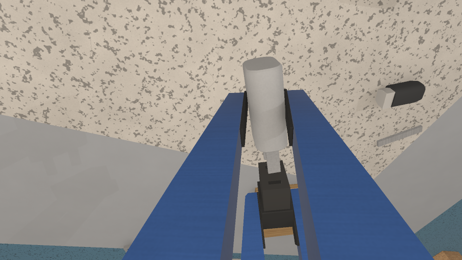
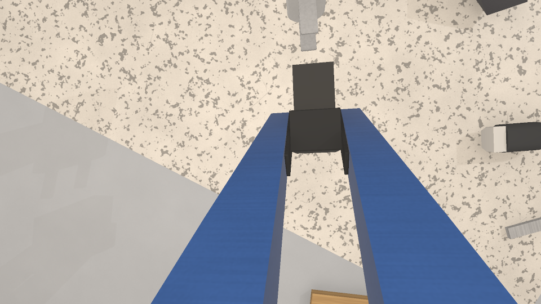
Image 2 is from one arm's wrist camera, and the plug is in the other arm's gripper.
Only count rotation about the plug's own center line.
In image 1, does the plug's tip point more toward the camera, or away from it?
Away
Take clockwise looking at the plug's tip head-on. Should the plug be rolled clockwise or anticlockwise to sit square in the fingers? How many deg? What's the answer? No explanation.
9° anticlockwise
